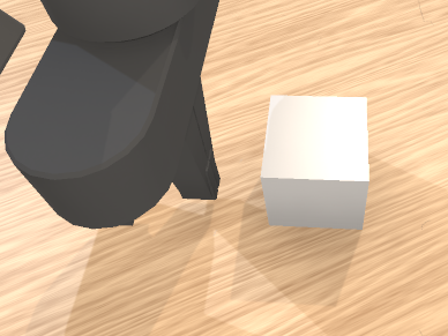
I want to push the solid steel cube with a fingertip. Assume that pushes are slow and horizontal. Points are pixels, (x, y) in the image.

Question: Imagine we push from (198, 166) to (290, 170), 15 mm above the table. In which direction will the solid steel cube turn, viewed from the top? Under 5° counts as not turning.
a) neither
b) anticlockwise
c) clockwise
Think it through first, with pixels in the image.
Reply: In the image, it goes mostly right.
The center of mass is at (316, 162). Projected to the push's height, it's at (316, 171).
The push's line passes through the center of mass.
Pushing right, through the center of mass, slides it with almost no turn.
Answer: a
